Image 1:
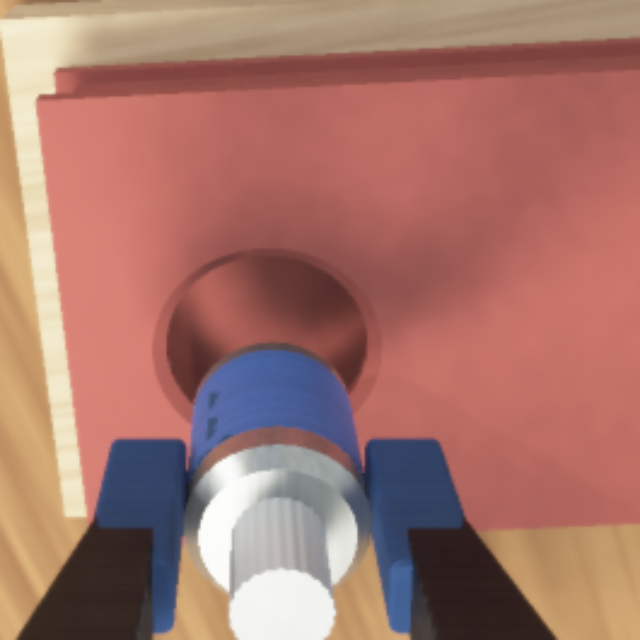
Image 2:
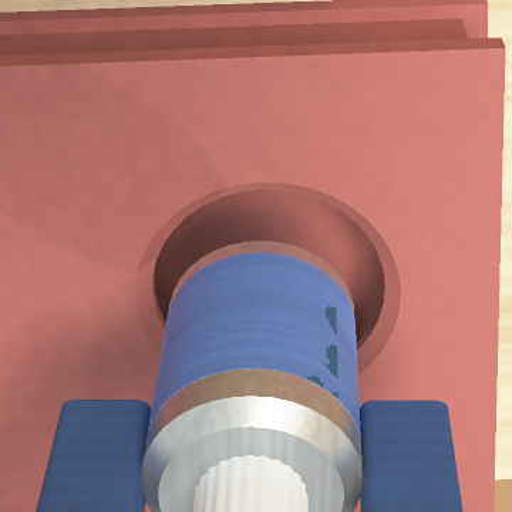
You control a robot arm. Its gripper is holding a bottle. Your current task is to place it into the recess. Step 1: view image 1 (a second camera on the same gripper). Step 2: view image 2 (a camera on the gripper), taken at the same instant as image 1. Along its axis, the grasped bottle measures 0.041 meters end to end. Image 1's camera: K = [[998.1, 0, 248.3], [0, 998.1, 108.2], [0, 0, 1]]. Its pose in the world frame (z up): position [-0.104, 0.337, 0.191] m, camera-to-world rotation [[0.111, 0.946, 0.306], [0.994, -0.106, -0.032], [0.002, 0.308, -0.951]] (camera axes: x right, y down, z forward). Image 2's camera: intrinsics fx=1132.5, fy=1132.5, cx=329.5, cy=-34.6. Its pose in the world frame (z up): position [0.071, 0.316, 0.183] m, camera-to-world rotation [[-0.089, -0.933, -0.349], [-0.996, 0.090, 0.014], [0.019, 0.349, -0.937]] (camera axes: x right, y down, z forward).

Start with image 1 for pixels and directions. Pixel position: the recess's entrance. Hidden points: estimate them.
[267, 352]
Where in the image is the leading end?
[271, 405]
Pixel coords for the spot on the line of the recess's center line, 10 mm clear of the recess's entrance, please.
[268, 390]
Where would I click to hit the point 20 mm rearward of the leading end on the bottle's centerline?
[275, 491]
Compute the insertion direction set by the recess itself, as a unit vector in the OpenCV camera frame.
[0.00, -0.31, 0.95]
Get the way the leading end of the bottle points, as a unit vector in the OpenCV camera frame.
[-0.01, -0.26, 0.97]
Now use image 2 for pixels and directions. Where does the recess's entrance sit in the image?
[268, 297]
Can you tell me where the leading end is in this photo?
[262, 306]
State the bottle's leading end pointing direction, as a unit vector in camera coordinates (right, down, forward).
[-0.01, -0.40, 0.92]
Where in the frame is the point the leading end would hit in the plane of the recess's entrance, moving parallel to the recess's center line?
[264, 270]
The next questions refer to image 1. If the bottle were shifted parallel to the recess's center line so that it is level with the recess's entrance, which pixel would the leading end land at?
[270, 377]
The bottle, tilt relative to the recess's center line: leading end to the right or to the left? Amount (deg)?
0°
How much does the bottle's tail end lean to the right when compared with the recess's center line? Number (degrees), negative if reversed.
0
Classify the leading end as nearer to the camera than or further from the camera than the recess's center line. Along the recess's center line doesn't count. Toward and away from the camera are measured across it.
further
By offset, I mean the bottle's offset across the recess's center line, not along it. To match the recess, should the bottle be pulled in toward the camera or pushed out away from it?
Pulled in
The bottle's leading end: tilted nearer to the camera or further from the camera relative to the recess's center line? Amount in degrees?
3° further
